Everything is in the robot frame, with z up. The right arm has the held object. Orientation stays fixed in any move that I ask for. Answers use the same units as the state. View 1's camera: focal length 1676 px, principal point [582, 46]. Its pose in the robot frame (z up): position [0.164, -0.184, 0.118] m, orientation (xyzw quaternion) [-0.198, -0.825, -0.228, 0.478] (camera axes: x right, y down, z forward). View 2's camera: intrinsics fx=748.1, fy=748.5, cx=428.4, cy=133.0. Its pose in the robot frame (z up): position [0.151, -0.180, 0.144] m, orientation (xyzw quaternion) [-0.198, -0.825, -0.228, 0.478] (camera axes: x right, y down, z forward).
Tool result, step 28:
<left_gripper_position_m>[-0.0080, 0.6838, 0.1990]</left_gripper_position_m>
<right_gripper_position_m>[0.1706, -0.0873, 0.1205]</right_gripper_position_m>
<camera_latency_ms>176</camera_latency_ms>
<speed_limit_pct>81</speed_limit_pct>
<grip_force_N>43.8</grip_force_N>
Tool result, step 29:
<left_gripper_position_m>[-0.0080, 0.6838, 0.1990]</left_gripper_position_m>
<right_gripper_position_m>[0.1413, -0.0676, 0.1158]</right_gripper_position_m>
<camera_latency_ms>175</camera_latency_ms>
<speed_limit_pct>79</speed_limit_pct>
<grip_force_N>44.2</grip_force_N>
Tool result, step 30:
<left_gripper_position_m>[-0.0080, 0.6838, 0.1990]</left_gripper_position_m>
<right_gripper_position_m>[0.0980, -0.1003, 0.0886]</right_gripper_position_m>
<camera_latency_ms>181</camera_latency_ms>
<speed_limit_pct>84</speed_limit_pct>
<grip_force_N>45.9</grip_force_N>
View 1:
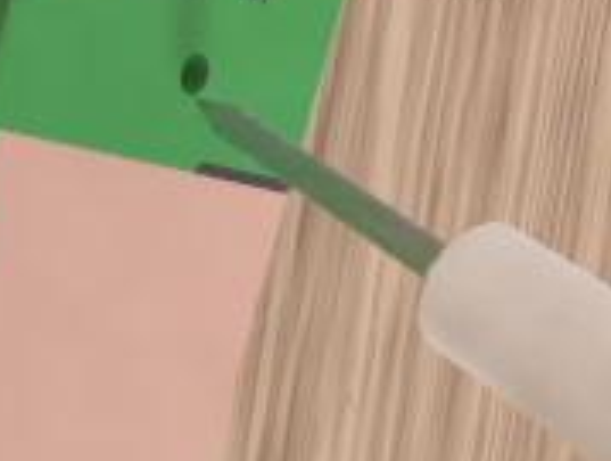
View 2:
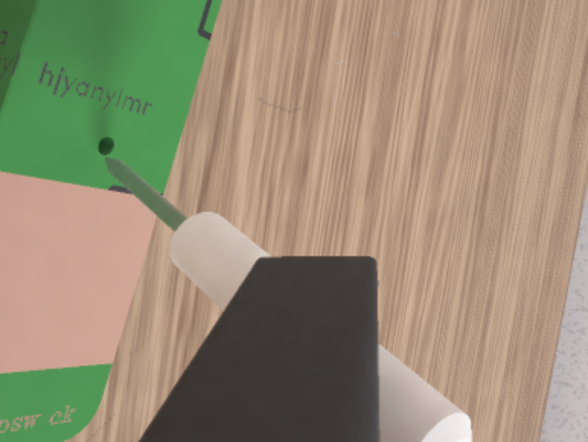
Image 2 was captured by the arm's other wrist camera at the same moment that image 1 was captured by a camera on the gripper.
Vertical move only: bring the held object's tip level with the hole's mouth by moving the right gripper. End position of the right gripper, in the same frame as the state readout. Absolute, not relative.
[0.0980, -0.1003, 0.0866]
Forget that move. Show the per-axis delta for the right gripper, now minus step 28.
[-0.0726, -0.0130, -0.0319]
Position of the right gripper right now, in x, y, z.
[0.0980, -0.1003, 0.0886]
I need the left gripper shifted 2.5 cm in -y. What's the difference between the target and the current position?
[0.0000, -0.0250, 0.0000]
